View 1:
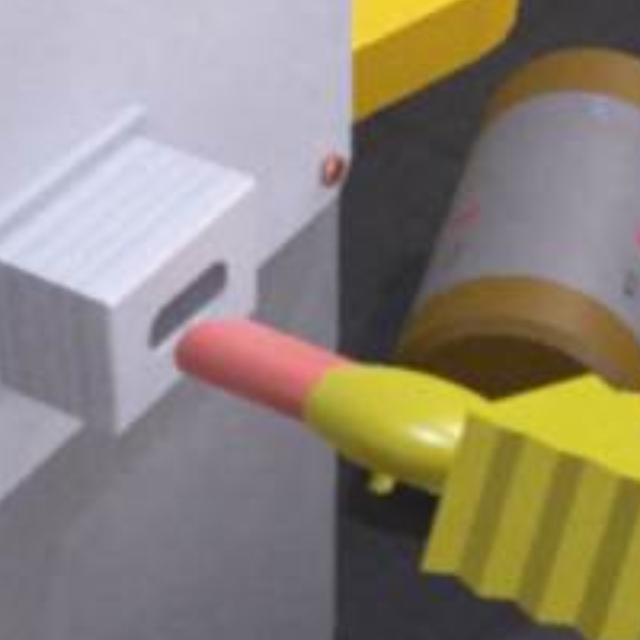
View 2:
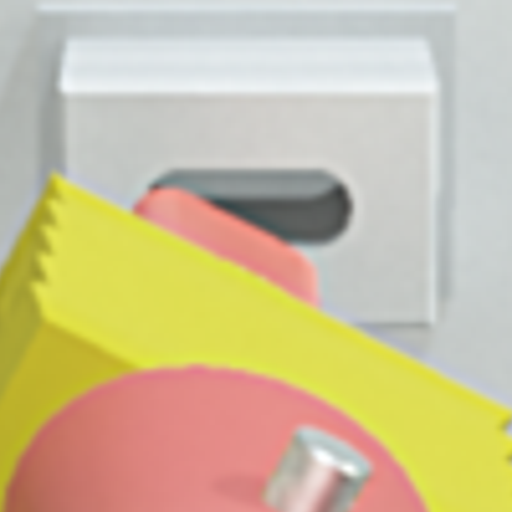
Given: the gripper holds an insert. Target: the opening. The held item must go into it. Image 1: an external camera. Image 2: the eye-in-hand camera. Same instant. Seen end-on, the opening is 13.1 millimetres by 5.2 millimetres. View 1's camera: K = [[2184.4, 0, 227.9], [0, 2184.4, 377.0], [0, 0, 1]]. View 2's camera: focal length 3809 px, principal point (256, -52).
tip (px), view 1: (208, 343)
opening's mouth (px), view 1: (188, 306)
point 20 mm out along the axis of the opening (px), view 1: (369, 379)
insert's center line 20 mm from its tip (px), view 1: (391, 417)
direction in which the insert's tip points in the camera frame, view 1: [-0.83, -0.34, 0.45]
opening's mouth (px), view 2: (248, 208)
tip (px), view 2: (223, 251)
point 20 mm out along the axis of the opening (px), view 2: (250, 294)
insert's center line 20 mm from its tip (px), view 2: (223, 342)
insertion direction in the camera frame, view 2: [-0.01, -0.18, 0.98]
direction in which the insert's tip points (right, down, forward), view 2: [-0.01, -0.18, 0.98]
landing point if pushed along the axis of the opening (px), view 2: (223, 237)
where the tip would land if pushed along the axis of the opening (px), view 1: (180, 331)
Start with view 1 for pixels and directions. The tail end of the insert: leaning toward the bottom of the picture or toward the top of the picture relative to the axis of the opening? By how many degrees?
0.0 degrees
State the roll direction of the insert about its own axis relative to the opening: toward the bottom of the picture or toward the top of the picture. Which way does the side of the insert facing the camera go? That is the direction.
up
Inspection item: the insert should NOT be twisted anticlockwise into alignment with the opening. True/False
False
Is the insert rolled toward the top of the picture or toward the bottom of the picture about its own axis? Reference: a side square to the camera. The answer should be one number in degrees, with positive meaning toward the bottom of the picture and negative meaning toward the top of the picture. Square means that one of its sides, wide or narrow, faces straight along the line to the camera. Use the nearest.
16.3
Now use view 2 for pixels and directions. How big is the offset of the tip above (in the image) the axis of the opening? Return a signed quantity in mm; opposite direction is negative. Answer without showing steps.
-1.9
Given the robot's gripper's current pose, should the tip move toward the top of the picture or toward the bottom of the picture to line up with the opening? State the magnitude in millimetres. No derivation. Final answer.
1.9 mm up
